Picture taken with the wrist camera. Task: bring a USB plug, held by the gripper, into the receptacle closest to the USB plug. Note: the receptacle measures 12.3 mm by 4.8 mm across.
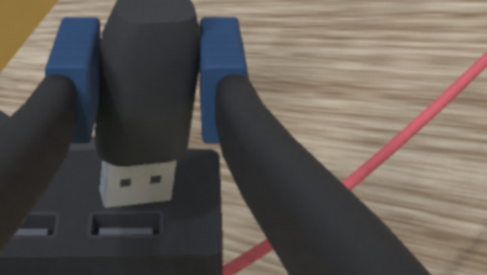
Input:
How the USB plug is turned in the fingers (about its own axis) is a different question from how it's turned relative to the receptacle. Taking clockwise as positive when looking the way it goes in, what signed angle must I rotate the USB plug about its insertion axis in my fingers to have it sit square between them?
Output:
14°
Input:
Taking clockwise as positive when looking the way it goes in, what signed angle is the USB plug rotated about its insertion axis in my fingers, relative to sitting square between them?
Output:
-14°
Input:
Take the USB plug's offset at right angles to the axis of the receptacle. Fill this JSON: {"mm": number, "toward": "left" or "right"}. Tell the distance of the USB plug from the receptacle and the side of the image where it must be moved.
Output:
{"mm": 2.1, "toward": "left"}
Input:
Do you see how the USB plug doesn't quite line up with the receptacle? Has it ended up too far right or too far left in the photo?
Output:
It's ended up too far right.
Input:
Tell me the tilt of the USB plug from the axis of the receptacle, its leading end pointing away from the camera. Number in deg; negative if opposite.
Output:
-1
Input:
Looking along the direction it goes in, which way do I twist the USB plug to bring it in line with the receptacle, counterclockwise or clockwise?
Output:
Twist it 15° clockwise.
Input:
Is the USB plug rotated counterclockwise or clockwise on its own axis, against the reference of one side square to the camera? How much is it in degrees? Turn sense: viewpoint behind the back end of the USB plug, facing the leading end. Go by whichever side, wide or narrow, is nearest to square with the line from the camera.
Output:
Counterclockwise, 16°
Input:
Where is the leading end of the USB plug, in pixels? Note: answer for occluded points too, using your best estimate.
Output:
[135, 195]
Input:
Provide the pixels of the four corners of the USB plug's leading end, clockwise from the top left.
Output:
[99, 189], [165, 182], [171, 200], [104, 208]
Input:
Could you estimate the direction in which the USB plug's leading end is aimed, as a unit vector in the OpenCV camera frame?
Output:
[-0.10, 0.84, 0.53]
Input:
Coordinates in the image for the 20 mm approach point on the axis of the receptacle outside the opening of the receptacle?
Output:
[119, 144]
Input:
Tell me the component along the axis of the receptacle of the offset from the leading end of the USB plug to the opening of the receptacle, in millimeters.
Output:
7.5 mm
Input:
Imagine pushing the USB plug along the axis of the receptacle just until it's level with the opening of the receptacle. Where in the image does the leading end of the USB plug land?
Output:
[137, 224]
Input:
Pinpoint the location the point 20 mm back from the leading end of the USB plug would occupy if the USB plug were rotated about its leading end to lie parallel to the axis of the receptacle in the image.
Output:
[129, 110]
